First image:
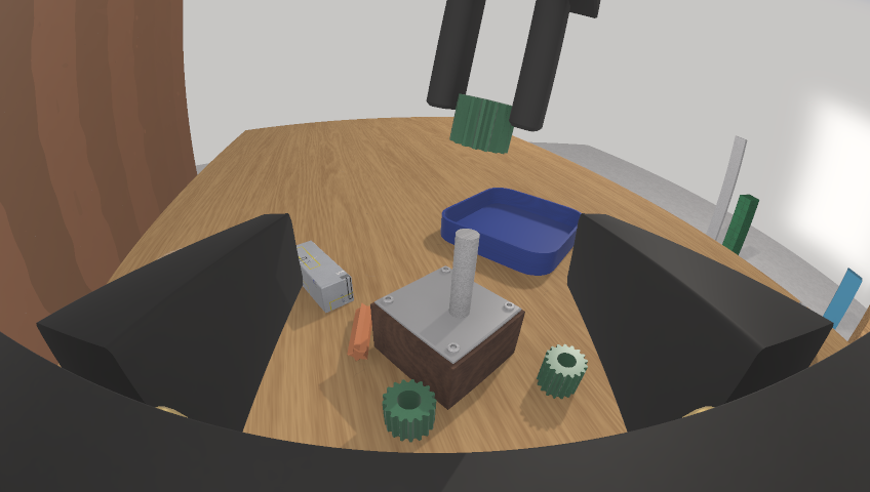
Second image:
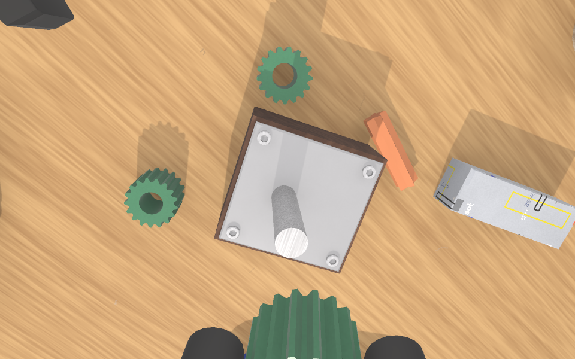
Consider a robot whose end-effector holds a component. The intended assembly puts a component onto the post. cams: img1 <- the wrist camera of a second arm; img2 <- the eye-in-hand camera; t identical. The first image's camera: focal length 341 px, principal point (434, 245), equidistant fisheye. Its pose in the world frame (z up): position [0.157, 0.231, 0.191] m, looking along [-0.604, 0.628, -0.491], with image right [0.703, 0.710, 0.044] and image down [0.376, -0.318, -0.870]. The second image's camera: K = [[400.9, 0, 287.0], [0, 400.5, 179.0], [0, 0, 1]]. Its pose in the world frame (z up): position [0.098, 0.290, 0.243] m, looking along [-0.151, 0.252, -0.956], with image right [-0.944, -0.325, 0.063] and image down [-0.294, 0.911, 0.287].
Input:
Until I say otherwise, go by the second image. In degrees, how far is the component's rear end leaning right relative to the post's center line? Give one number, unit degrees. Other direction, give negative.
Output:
-7
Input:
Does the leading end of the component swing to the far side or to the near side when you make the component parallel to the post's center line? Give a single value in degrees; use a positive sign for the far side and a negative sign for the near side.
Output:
4
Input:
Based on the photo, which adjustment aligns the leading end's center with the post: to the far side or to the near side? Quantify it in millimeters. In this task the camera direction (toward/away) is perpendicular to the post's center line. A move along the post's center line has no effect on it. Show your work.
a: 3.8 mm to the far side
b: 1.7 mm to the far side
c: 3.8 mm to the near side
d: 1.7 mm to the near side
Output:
The second image: leading end at (303, 332), post at (291, 243)
The first image: leading end at (478, 145), post at (467, 233)
Let g be the gap along the axis, d the offset away from the second image's camera, and s the offset to the right in the second image
s ≈ -0.5 mm
In the second image it looks 21.9 mm out along the axis: 0.44 g + 0.9 d = 21.9
In the first image it looks 39.1 mm out along the axis: 0.89 g + 0.45 d + 0.08 s = 39.1
Solving: g = 42.1 mm, d = 3.8 mm
Answer: c
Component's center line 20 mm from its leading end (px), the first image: (488, 101)
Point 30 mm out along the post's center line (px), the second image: (299, 291)
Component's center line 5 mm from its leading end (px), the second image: (303, 347)
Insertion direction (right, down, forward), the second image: [-0.06, -0.29, 0.96]
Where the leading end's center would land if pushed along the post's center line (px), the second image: (291, 253)
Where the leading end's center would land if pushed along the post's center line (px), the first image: (470, 230)
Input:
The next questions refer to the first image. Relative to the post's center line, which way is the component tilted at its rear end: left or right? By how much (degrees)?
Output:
Right, 8 deg
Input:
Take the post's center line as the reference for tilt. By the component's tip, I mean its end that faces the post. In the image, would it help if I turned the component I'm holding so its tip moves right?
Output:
Yes
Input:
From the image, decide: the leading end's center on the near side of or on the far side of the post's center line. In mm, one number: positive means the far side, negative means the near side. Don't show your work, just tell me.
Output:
3.7
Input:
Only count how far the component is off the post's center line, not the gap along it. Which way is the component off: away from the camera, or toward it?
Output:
away
